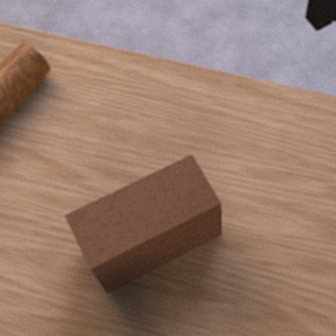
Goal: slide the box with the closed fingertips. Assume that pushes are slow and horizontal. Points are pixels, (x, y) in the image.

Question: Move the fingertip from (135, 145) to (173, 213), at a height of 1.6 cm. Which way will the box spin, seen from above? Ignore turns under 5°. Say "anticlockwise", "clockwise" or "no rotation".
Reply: clockwise
